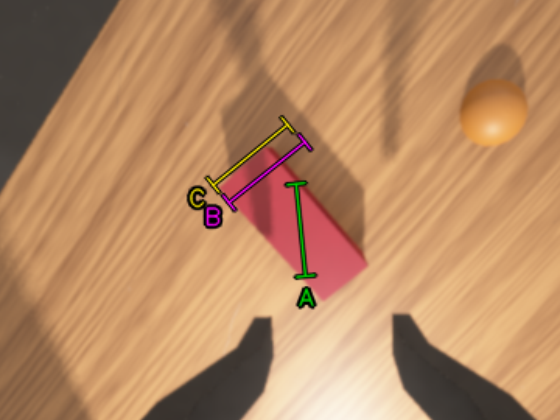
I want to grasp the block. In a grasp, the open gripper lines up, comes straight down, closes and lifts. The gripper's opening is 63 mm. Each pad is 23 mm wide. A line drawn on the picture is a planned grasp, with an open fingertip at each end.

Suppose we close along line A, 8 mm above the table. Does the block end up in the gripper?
No.
